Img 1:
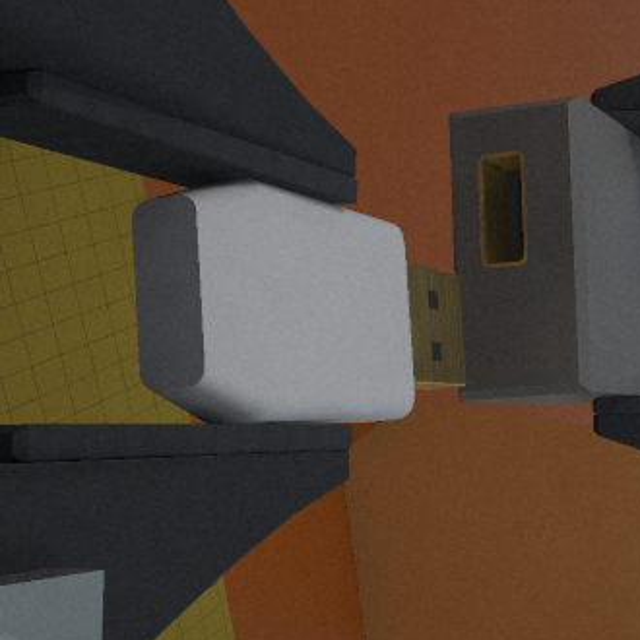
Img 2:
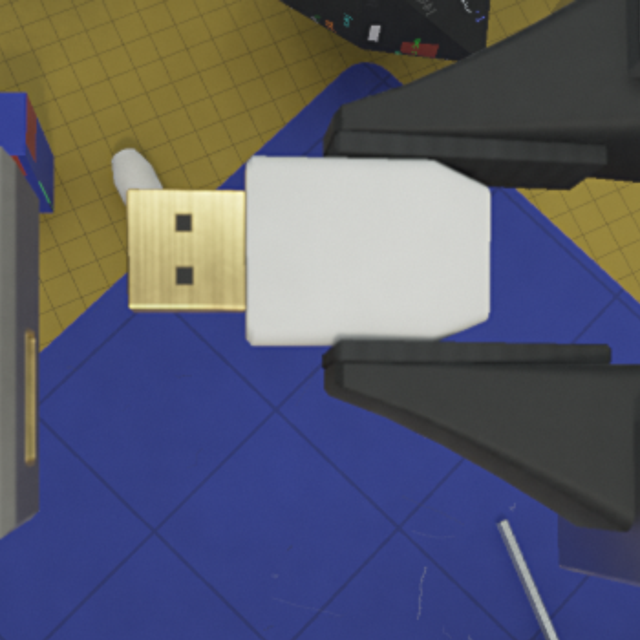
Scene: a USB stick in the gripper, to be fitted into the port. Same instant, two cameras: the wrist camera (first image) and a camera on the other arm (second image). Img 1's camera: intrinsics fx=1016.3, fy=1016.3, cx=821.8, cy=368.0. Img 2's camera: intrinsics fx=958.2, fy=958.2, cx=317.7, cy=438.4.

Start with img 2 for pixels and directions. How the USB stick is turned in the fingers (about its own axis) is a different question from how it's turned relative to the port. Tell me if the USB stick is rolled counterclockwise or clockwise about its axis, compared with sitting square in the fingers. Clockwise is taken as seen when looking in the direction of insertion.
Counterclockwise
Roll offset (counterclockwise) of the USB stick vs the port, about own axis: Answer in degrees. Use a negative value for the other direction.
2
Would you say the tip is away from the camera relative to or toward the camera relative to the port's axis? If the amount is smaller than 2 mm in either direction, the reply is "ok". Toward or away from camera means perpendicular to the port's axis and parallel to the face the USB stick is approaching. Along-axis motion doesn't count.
Away
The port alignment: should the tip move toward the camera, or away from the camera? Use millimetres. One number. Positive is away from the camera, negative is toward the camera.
-3.6
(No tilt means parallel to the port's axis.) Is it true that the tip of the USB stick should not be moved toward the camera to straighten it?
No
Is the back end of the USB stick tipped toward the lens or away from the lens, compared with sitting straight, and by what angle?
Toward the lens, 2°
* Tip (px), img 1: (444, 332)
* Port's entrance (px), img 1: (502, 209)
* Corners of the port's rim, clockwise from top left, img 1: (481, 159), (520, 154), (524, 260), (484, 264)
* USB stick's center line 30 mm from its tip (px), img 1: (240, 302)
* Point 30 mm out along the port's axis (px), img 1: (327, 140)
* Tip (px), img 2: (128, 251)
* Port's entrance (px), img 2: (30, 398)
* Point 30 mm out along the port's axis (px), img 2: (329, 400)
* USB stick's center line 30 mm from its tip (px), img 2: (417, 255)
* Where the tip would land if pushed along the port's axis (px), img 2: (33, 248)
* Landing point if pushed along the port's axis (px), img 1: (490, 339)
